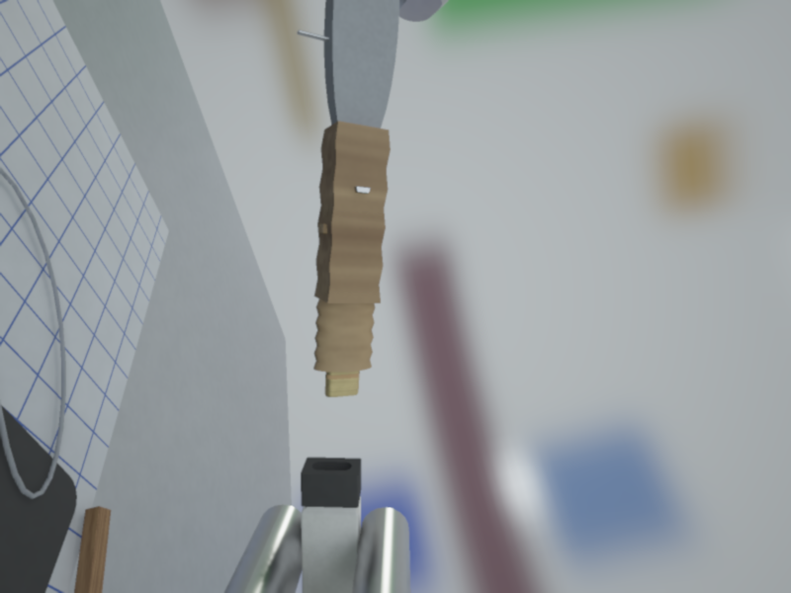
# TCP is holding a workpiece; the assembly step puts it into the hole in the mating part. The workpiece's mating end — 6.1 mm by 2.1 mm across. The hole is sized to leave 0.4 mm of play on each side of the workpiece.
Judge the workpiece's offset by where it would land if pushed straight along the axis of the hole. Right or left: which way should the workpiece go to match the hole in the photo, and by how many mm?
Left, 1.7 mm

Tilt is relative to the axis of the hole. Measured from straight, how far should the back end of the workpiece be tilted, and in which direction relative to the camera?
2°, toward the camera

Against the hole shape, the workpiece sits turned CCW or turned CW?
CCW

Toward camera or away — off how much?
2.9 mm away from the camera.

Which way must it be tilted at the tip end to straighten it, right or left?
right

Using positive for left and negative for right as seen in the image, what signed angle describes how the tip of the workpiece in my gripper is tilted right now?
3°
